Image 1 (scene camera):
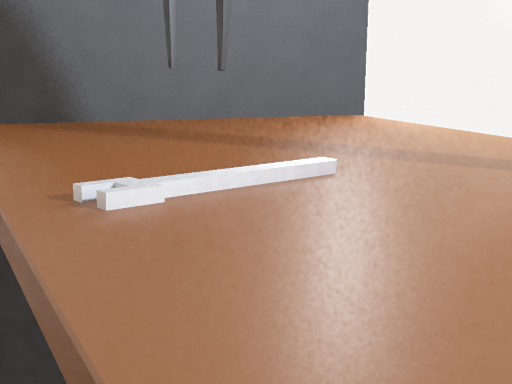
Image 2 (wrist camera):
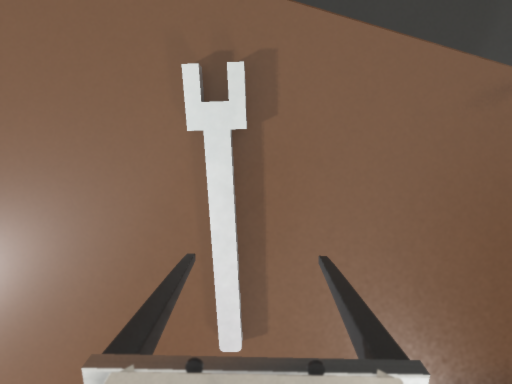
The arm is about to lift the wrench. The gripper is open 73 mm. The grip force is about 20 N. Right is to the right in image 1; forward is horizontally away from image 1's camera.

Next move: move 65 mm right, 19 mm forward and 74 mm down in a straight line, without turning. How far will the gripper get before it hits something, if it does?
All the way
